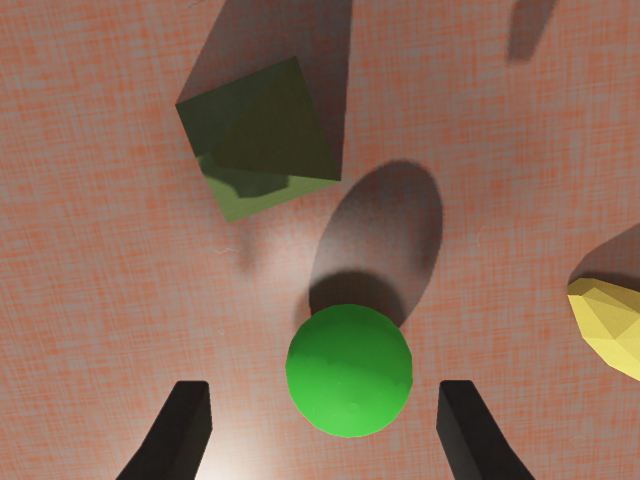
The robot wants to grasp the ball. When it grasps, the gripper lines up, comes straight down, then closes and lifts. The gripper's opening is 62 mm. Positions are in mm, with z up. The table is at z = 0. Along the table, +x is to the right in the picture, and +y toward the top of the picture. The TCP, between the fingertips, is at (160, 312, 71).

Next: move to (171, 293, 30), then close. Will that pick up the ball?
Yes

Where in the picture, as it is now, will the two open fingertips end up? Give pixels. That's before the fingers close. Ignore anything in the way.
(271, 378) and (435, 378)

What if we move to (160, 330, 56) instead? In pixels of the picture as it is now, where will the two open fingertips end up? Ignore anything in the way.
(220, 320) and (428, 320)

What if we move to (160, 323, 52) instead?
(224, 335) and (424, 334)

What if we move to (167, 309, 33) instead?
(257, 344) and (428, 343)
